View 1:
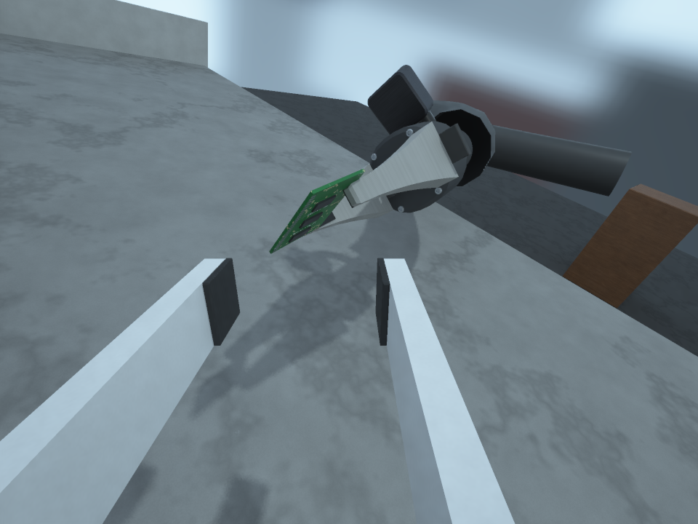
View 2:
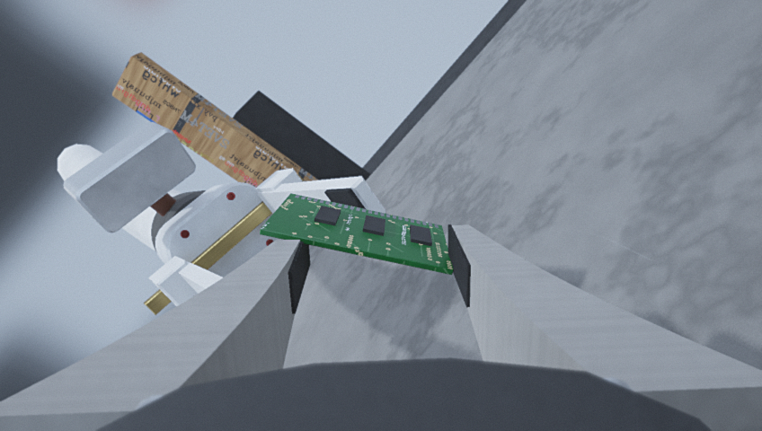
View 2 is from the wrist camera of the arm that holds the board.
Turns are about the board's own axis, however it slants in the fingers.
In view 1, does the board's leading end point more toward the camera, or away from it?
Toward
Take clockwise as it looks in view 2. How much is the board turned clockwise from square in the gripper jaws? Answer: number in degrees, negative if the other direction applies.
14
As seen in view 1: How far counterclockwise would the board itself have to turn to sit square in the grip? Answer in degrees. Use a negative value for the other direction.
-14
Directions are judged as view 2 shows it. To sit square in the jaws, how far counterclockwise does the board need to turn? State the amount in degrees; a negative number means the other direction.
14
